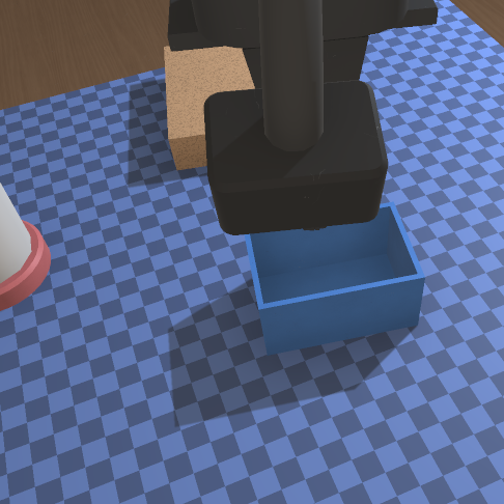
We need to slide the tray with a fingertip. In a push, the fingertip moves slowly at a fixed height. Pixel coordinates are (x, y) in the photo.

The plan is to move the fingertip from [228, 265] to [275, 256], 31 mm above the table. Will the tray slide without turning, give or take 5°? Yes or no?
No
